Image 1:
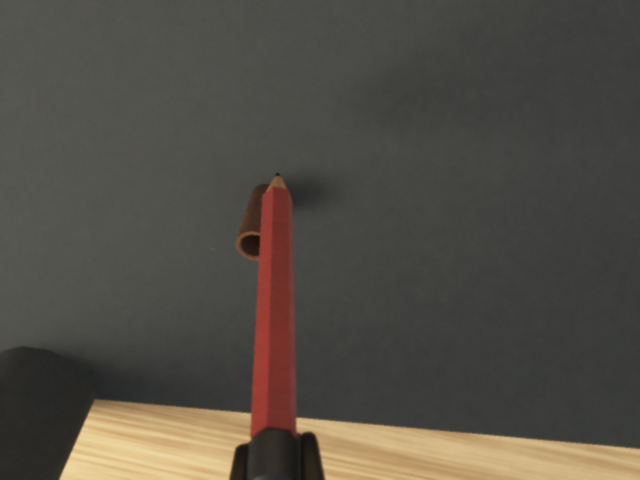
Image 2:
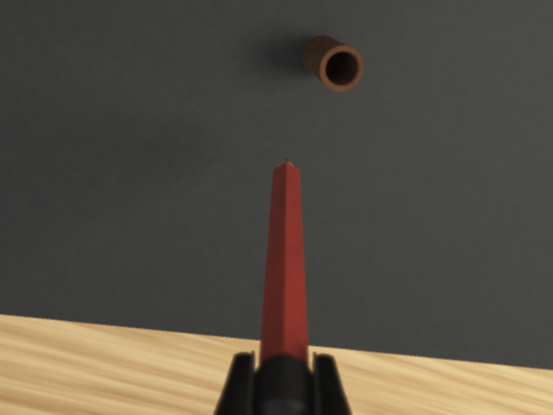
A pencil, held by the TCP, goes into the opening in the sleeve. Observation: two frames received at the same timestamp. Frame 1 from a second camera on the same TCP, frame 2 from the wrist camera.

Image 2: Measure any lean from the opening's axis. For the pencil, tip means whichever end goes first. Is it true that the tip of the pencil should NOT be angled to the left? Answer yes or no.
no
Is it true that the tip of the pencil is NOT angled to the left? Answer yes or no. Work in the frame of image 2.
yes
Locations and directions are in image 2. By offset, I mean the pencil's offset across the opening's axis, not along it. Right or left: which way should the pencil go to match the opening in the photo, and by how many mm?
Right, 19.7 mm
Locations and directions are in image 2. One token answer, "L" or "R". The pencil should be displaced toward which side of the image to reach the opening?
R
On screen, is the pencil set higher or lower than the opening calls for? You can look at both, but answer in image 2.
lower
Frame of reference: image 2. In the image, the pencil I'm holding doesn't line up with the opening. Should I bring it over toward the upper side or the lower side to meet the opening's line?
upper
